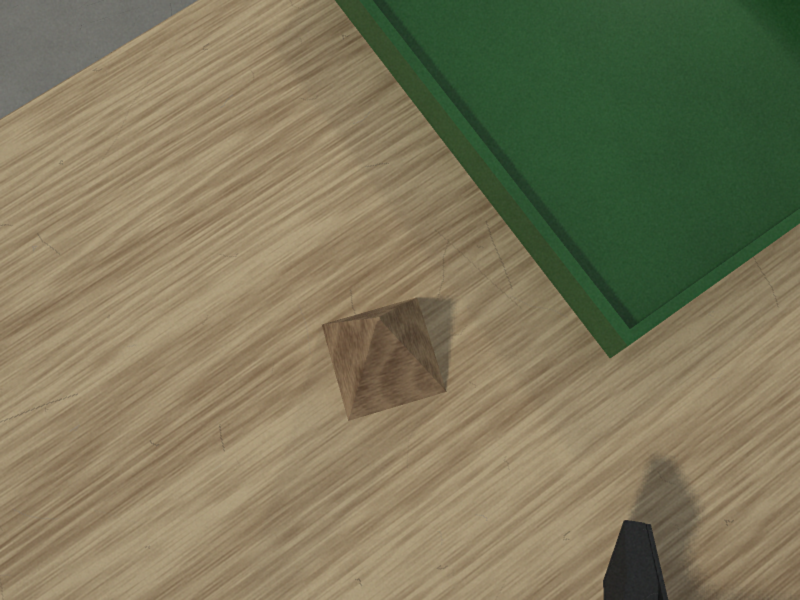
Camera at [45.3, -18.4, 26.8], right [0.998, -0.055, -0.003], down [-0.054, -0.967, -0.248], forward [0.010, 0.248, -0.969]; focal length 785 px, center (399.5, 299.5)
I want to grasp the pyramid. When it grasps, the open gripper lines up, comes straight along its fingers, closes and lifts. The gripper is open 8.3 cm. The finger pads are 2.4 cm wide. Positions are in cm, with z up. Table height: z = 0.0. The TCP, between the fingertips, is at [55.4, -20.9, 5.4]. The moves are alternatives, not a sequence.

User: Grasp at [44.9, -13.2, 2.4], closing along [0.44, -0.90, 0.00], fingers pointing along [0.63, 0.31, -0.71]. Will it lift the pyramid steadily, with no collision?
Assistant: Yes

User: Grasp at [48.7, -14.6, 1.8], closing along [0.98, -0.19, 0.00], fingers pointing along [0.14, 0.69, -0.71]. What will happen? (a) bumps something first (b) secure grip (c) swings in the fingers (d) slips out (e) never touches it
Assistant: a

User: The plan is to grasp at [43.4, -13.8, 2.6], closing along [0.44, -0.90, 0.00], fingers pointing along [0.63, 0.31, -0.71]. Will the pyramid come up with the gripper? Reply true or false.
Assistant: false

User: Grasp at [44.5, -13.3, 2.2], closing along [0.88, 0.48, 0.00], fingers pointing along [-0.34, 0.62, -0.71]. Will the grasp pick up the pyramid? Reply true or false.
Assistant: true

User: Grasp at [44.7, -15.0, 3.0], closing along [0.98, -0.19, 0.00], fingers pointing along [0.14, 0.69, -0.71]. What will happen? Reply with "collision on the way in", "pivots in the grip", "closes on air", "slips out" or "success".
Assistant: slips out

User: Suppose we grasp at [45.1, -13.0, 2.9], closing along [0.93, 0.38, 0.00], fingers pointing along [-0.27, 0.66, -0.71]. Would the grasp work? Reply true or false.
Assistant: true

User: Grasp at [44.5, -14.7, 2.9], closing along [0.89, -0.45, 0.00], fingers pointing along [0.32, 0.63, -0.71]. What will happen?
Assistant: It slips out as the fingers close.

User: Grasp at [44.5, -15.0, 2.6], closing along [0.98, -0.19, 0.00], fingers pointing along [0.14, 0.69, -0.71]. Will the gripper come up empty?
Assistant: Yes

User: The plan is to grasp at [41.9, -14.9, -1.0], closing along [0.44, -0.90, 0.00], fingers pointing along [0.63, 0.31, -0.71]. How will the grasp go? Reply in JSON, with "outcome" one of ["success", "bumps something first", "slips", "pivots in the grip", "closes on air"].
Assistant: {"outcome": "bumps something first"}
